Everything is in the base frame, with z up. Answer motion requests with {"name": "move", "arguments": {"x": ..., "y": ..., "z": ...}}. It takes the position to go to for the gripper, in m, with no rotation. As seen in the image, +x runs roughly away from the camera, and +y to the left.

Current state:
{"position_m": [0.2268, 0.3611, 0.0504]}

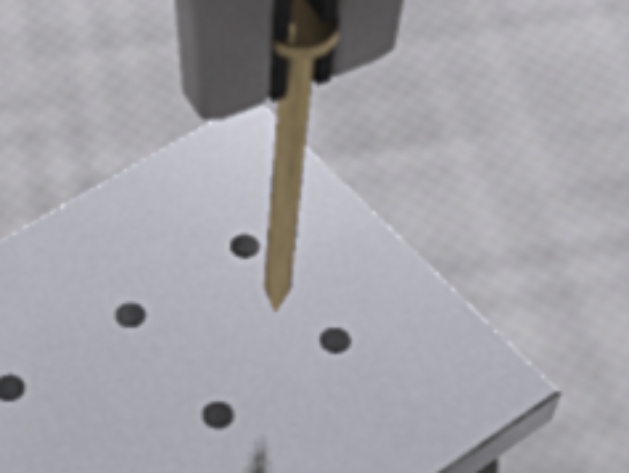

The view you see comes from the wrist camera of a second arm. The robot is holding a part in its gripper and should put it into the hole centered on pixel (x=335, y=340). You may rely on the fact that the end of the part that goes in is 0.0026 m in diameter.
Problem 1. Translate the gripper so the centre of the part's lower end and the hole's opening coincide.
{"name": "move", "arguments": {"x": 0.2282, "y": 0.3549, "z": 0.0434}}
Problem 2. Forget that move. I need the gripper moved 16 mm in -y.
{"name": "move", "arguments": {"x": 0.2268, "y": 0.3451, "z": 0.0504}}
